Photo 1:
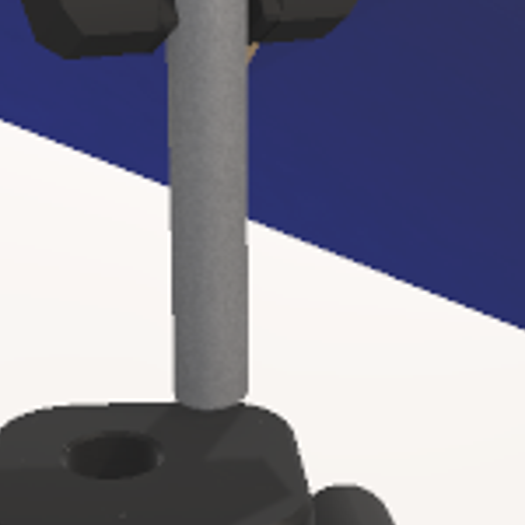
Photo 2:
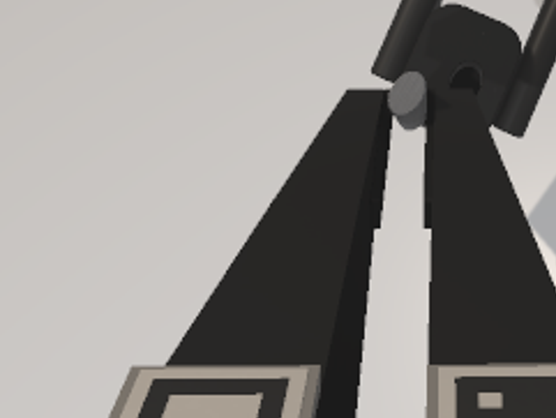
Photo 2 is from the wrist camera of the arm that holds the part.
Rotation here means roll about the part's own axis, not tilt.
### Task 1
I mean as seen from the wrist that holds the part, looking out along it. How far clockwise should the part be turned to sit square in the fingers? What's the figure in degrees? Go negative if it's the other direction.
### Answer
-31.2
